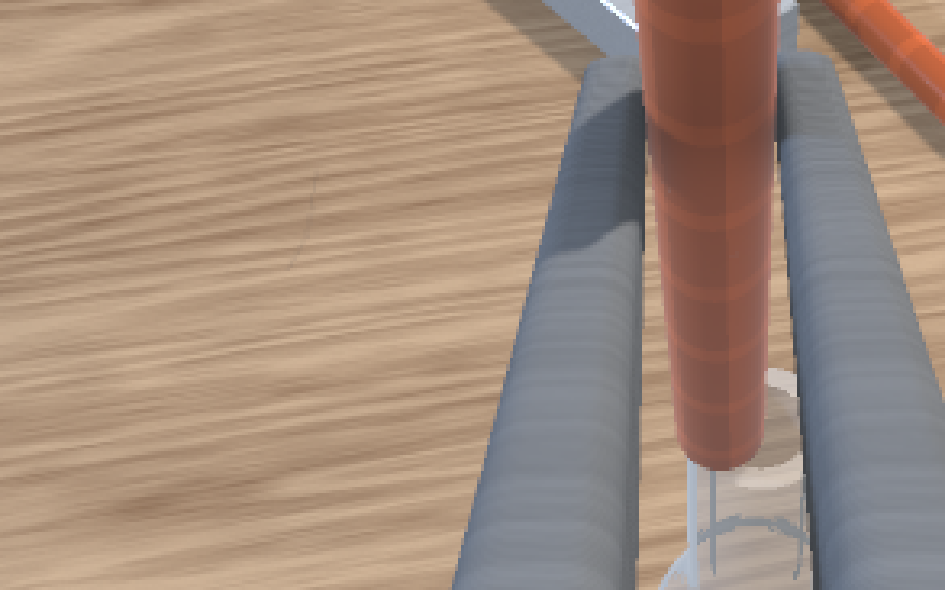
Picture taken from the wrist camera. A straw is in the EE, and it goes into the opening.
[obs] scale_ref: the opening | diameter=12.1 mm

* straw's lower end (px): (720, 427)
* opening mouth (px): (759, 425)
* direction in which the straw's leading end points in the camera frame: [0.03, 0.48, 0.87]
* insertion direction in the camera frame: [0.02, 0.72, 0.69]
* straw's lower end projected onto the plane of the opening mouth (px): (720, 435)
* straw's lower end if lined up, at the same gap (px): (759, 417)

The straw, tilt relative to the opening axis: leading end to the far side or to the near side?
far side

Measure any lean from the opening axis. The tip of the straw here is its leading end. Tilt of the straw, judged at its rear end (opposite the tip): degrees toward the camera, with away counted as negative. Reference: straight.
17.1°

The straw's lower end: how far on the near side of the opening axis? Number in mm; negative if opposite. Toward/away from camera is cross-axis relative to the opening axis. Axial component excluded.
1.5
